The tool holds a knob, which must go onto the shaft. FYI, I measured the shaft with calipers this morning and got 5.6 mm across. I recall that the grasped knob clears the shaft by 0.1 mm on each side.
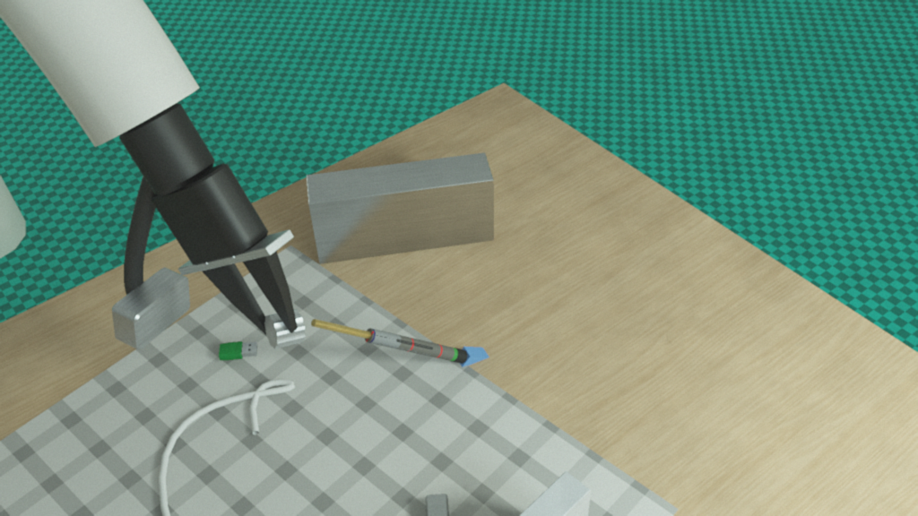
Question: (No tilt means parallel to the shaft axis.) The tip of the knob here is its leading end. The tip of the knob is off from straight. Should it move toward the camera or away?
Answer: away
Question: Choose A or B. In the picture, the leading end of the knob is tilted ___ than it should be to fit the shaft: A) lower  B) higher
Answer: B
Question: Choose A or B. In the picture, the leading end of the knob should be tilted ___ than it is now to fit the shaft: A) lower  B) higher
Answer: A
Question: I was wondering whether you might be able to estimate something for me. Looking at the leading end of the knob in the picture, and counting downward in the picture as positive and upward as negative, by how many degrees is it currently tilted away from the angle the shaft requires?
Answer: -25°
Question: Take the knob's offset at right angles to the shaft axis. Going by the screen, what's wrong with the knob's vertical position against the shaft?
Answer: It's low
